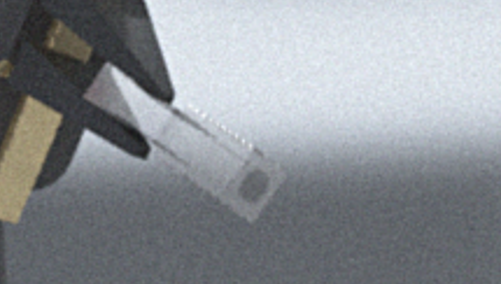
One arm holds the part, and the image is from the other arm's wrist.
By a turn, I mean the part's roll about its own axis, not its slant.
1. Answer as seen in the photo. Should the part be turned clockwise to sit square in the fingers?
No
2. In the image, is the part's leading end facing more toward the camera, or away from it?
Toward
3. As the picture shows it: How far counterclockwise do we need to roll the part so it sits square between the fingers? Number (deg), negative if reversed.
16.3
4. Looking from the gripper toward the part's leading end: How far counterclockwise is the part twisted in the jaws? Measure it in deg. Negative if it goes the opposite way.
16.3
